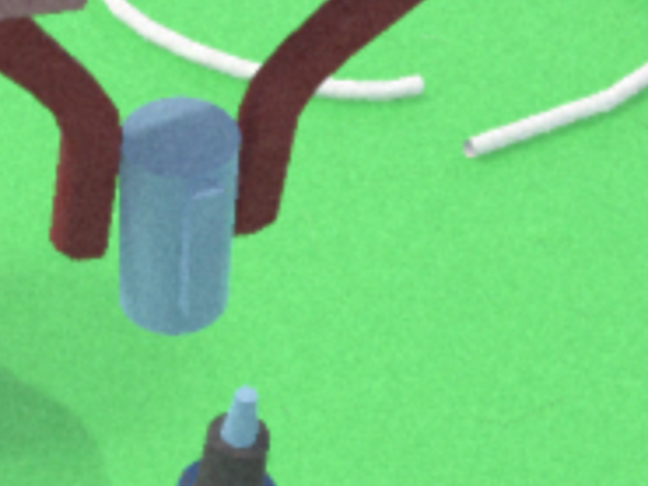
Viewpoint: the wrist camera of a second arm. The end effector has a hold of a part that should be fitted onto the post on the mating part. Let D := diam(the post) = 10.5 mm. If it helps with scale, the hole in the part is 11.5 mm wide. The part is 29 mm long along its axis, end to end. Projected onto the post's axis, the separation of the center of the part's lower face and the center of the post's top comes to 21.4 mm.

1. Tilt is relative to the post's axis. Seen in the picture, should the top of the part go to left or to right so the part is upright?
right
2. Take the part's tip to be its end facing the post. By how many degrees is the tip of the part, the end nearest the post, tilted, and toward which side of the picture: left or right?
4° to the right
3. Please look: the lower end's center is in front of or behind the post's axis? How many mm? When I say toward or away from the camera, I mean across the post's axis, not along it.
4.4 mm in front
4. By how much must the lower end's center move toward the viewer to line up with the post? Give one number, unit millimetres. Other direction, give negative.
-4.4
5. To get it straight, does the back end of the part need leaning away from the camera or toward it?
Away from the camera
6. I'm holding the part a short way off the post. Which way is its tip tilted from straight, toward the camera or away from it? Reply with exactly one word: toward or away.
away
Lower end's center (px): (173, 296)
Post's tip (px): (246, 394)
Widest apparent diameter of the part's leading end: 109 px
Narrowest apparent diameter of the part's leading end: 79 px
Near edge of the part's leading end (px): (166, 336)
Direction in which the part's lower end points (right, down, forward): [0.09, 0.61, 0.79]
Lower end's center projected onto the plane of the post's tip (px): (158, 403)
